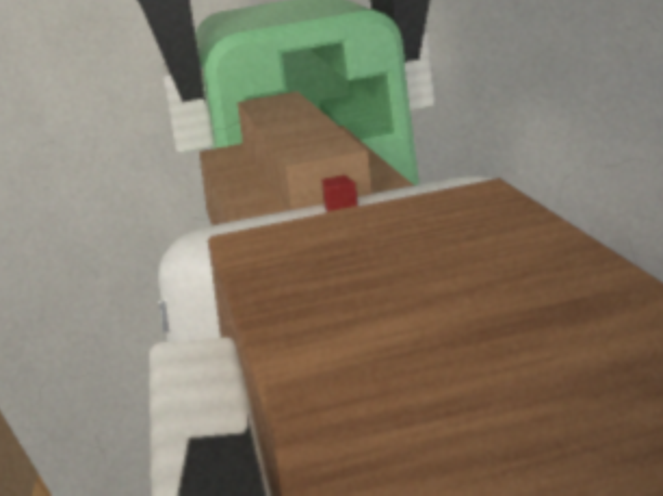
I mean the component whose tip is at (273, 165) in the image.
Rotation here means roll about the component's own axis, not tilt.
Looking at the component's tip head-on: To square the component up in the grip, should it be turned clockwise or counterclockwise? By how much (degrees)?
6° counterclockwise
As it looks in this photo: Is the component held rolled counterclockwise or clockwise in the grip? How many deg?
6° counterclockwise
